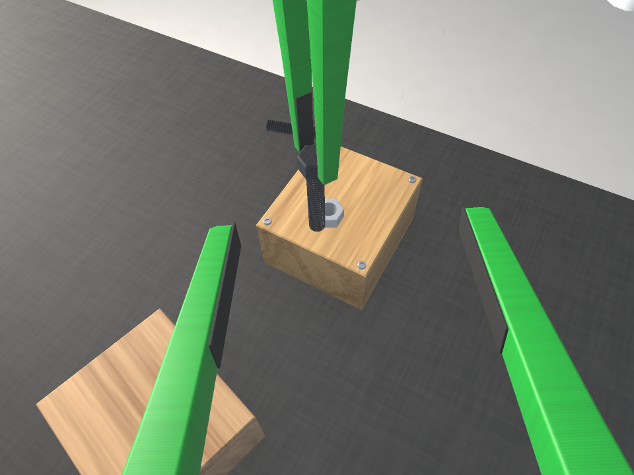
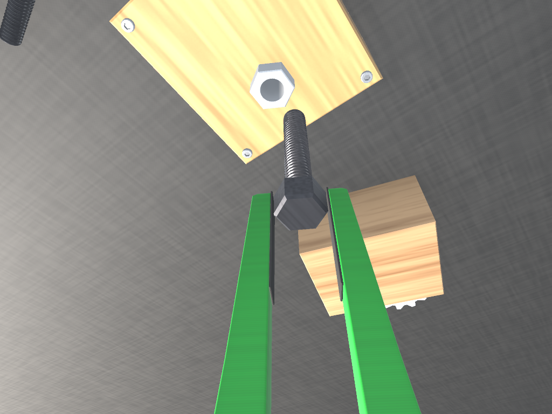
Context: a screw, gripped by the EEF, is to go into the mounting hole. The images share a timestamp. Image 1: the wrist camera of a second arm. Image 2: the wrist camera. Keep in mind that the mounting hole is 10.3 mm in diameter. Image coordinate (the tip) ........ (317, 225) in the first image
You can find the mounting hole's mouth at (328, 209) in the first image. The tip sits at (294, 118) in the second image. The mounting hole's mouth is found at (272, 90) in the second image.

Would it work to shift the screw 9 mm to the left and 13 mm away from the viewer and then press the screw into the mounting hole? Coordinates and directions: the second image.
No. That move goes the wrong way. Move the screw 9 mm to the left and 13 mm toward the viewer. Then guide it straight in.
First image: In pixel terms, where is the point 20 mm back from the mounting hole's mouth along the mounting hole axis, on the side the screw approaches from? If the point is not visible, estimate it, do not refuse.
(328, 189)
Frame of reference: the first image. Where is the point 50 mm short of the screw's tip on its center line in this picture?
(314, 170)
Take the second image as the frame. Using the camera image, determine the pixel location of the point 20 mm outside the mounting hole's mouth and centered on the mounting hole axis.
(271, 112)
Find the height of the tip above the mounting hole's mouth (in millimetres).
2 mm
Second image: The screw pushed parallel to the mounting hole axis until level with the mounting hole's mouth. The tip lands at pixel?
(294, 116)
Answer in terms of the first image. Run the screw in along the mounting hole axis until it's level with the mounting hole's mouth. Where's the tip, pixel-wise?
(317, 227)
